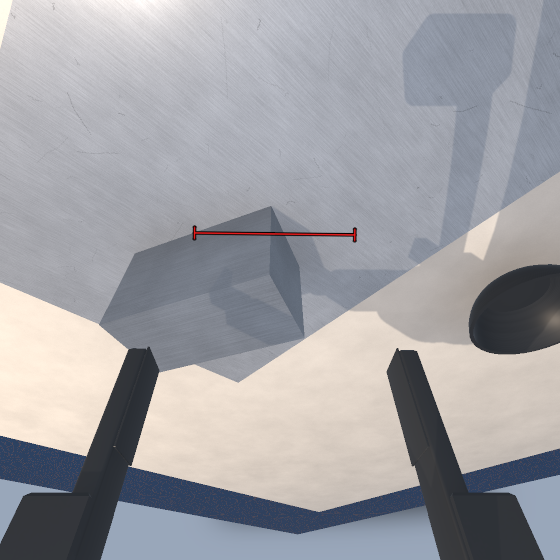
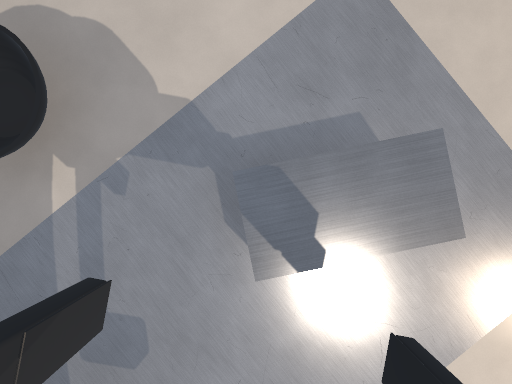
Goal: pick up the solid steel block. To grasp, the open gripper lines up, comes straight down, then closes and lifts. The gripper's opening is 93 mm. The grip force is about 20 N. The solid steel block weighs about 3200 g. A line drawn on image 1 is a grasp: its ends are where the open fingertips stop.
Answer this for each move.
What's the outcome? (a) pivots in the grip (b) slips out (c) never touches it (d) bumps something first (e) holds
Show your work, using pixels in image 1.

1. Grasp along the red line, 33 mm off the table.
Open fingertips: (194, 232) and (354, 234)
Way in: clear.
The fingers overlap it by 34 mm from their tips.
They meet a corner or a slope.
That's too steep for friction to hold.
Answer: b
